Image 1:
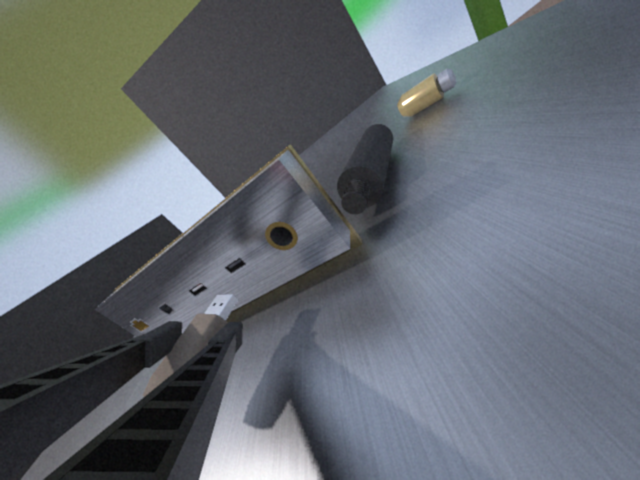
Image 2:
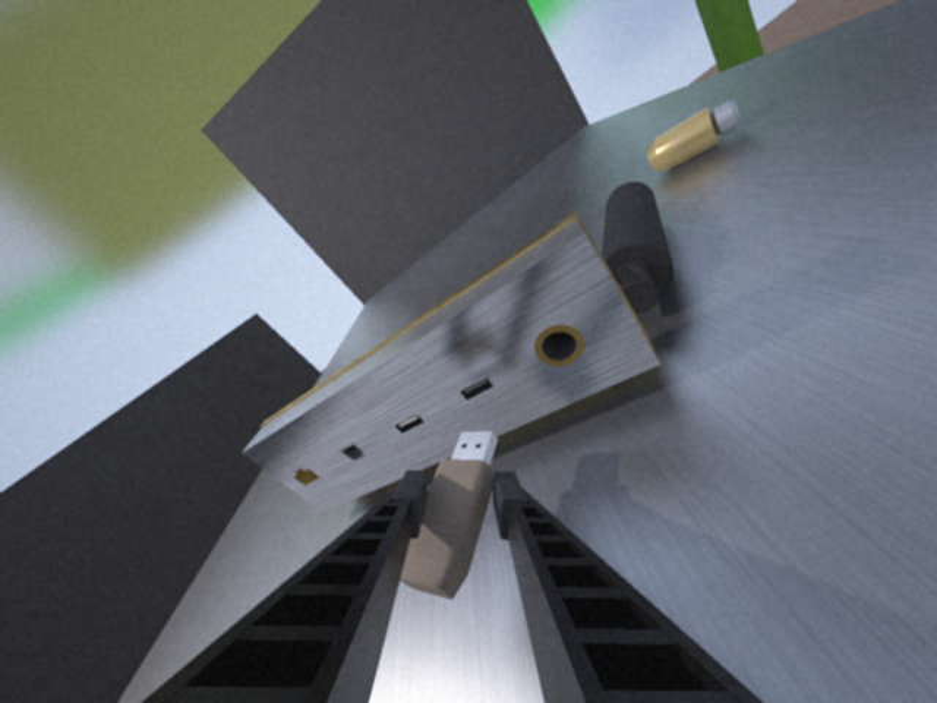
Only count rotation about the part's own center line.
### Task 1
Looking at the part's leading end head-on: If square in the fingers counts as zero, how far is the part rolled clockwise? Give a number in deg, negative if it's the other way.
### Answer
29.9
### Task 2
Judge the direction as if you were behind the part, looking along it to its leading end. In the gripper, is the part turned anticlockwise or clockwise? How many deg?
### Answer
Anticlockwise, 29.9°
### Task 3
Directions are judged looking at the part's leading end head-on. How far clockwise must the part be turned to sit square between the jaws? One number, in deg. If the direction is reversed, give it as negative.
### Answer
-29.9
